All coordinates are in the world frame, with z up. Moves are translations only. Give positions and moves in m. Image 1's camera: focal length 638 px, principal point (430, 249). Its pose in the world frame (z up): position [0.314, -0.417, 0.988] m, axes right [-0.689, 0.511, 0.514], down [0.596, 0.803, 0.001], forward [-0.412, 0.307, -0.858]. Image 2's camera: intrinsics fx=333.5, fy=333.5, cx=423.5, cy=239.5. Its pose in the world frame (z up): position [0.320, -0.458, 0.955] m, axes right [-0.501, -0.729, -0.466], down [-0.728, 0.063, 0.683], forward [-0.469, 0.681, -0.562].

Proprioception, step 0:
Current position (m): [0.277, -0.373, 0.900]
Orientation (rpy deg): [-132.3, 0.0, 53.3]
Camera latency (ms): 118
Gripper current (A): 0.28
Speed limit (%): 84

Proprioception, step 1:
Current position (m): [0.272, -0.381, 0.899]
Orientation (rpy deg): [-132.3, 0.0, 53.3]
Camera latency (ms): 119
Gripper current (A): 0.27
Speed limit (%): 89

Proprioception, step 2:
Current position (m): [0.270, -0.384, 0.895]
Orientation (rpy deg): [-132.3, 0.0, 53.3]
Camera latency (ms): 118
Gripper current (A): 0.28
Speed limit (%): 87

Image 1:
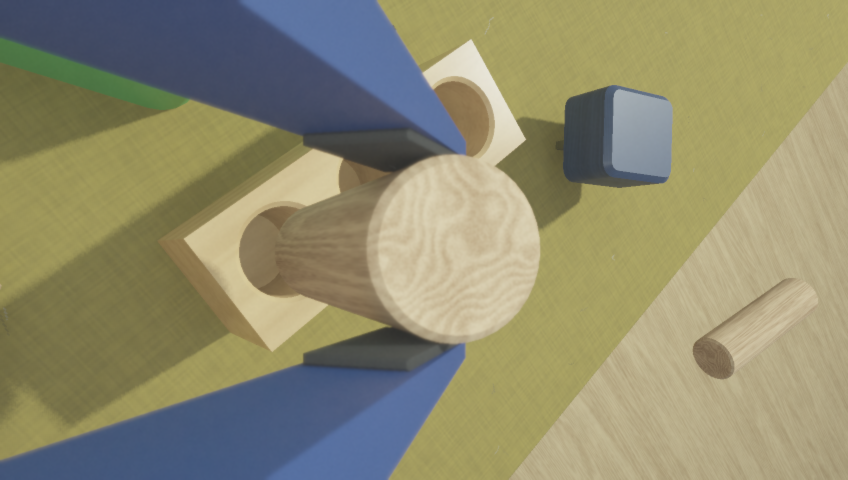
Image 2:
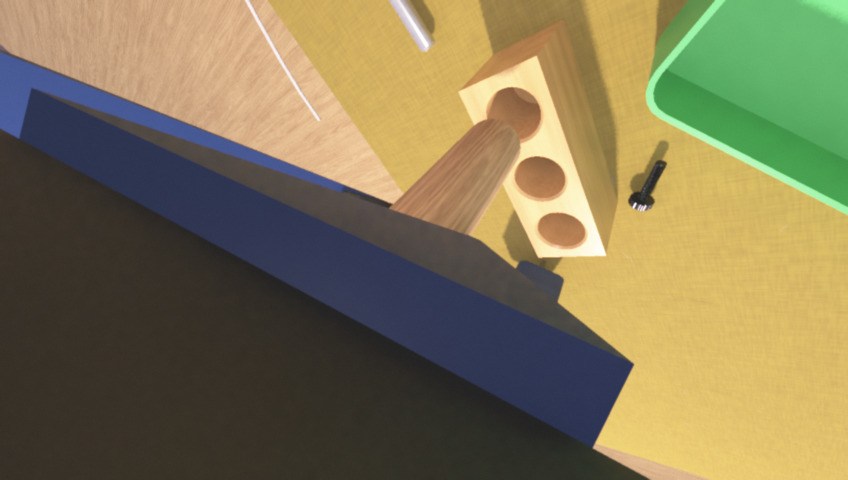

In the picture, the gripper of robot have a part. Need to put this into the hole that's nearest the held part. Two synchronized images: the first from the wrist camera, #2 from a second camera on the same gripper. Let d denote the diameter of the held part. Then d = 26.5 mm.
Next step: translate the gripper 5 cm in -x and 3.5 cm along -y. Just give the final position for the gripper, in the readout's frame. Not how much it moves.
[0.220, -0.419, 0.895]

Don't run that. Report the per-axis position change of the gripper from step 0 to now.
[-0.007, -0.011, -0.005]

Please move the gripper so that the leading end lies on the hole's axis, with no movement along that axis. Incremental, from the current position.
[0.001, -0.001, 0.000]
